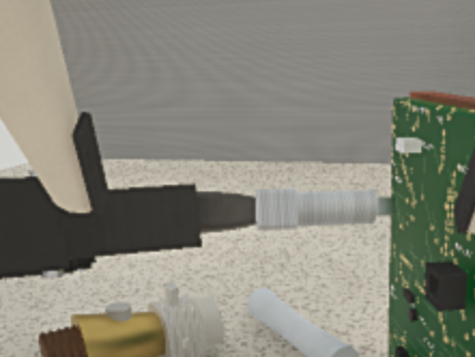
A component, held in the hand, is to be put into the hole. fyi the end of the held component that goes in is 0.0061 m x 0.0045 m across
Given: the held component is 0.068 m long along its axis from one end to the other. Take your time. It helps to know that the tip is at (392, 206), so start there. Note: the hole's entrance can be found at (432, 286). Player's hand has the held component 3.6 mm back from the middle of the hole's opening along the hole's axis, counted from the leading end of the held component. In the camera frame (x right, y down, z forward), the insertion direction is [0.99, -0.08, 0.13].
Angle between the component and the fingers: 11 degrees
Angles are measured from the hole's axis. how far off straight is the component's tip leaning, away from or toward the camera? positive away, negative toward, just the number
-6°
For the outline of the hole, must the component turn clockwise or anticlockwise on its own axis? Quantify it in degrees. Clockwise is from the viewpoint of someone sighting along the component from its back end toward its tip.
Can't tell exactly from this view: probably between 54 degrees clockwise and 9 degrees clockwise. I'd look again from closer, or from another side.
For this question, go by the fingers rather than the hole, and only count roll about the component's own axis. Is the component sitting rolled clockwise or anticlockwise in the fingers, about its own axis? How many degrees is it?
Can't tell exactly from this view: somewhere between 21 degrees clockwise and 25 degrees anticlockwise. I'd look again from closer, or from another side.
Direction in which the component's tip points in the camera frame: [1.00, -0.04, 0.03]
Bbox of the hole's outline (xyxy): [427, 272, 437, 301]
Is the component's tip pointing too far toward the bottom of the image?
Yes
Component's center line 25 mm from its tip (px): (302, 209)
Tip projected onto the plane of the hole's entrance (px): (405, 205)
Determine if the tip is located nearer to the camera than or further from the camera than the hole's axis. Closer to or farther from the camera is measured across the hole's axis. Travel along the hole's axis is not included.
Further
